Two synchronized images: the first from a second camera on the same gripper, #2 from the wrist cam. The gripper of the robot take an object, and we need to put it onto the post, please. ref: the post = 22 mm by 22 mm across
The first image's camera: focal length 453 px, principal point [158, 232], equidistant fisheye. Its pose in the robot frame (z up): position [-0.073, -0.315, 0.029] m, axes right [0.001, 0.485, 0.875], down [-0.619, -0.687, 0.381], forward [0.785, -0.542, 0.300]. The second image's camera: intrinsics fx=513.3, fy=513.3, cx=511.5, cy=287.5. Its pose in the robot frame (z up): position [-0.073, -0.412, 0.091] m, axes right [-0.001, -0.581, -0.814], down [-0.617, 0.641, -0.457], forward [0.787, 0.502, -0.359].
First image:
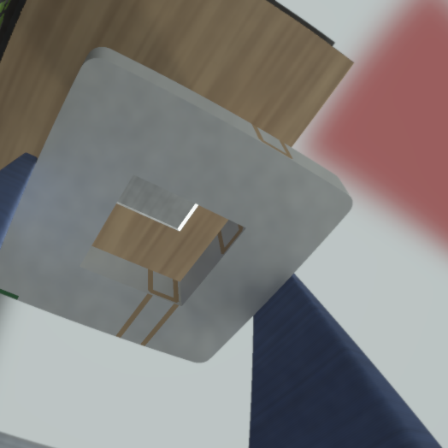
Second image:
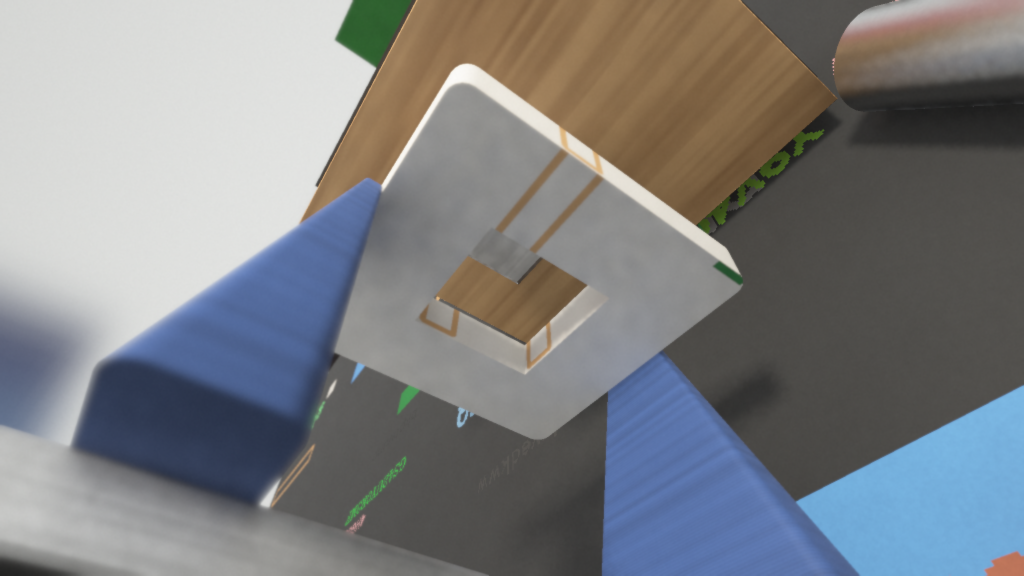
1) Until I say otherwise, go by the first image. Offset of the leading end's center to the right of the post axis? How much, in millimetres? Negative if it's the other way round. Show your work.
Leading end at [159, 224], post at [163, 184]
Gap along the axis ≈ 16.3 mm
Pushed straight on, it lands at [158, 184]
Its miss has a component of 4.7 px to the left
Scale that way ≈ 4.18 px/mm
Offset = 4.7 / 4.18 = 1.1 mm
=> -1.1
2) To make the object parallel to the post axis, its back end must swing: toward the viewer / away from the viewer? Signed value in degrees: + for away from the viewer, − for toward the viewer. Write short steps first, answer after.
If it were straight, the object would be seen about 36° from end-on
It's seen about 36° from end-on
Its back end leans 36 - 36 = 0°
=> 0
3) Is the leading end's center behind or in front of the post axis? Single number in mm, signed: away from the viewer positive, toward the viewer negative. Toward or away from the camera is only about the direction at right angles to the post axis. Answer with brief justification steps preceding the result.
The first image: leading end at [159, 224], post at [163, 184]
The second image: leading end at [510, 281], post at [506, 232]
Let g be the gap along the axis, d the offset away from the first image's camera, and s the offset to the right in the first image
s ≈ -1.1 mm
In the first image it looks 8.2 mm out along the axis: 0.51 g + 0.86 d + 0.01 s = 8.2
In the second image it looks 9.0 mm out along the axis: 0.55 g - 0.84 d - 0.03 s = 9.0
Solving: g = 16.2 mm, d = -0.1 mm
=> -0.1
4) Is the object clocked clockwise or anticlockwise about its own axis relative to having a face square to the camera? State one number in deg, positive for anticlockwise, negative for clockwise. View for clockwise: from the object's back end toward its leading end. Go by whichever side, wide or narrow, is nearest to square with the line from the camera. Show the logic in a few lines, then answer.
Across its leading end, its midline runs from [33, 168] to [266, 271]
Square to the camera, that would run from [28, 227] to [291, 221]
So it's rolled about 30° clockwise
=> -30
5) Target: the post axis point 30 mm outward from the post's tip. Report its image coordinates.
[166, 267]
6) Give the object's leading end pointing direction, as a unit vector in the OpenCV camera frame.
[-0.01, -0.60, 0.80]
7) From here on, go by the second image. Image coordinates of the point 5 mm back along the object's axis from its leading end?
[510, 298]
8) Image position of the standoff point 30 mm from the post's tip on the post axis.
[502, 332]
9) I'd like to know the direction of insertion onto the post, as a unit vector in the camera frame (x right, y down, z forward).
[0.02, -0.63, 0.77]
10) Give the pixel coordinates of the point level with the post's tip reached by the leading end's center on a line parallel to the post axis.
[512, 232]
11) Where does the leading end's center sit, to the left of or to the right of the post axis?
Right
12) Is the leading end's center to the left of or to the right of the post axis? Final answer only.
Right
